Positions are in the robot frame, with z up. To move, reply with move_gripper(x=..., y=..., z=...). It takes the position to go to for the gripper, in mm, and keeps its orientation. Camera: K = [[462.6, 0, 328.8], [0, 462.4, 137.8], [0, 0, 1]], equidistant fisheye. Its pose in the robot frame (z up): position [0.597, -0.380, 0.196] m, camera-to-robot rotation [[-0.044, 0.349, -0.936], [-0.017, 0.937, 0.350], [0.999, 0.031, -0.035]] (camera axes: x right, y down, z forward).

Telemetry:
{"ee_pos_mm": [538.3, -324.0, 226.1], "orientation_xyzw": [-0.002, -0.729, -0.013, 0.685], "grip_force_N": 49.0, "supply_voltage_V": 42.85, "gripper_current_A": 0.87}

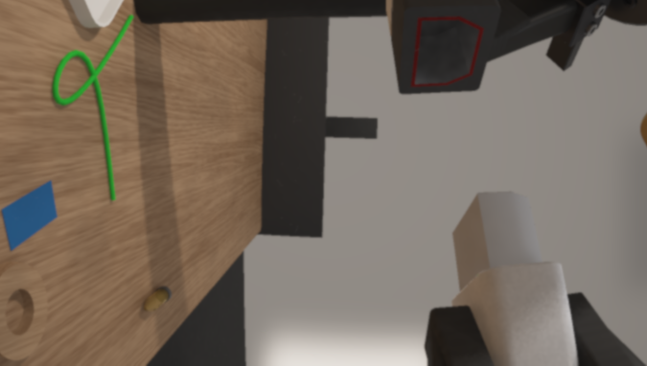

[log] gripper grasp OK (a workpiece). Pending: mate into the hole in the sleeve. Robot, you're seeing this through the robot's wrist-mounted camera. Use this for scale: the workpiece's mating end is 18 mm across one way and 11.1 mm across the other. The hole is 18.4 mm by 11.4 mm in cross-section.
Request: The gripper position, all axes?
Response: [538.3, -324.0, 226.1]
